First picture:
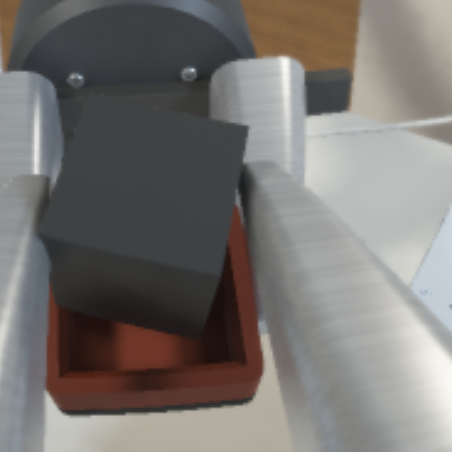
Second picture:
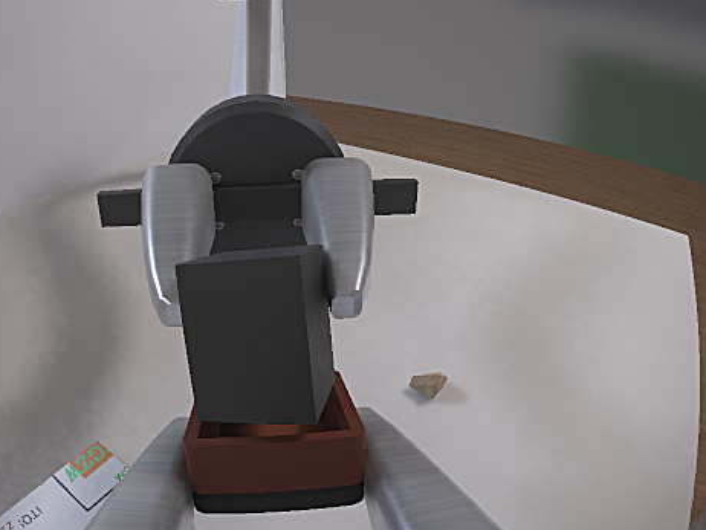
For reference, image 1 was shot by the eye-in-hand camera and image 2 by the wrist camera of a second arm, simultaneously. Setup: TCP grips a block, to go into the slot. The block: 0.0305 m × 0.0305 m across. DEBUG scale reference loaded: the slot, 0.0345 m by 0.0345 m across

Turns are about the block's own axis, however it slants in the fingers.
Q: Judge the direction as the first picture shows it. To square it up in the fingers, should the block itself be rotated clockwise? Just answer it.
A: no
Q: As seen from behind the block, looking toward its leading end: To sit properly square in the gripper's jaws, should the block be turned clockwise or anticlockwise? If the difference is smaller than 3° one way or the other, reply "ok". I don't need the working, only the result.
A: anticlockwise
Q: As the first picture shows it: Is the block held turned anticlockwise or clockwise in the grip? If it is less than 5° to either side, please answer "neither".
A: clockwise
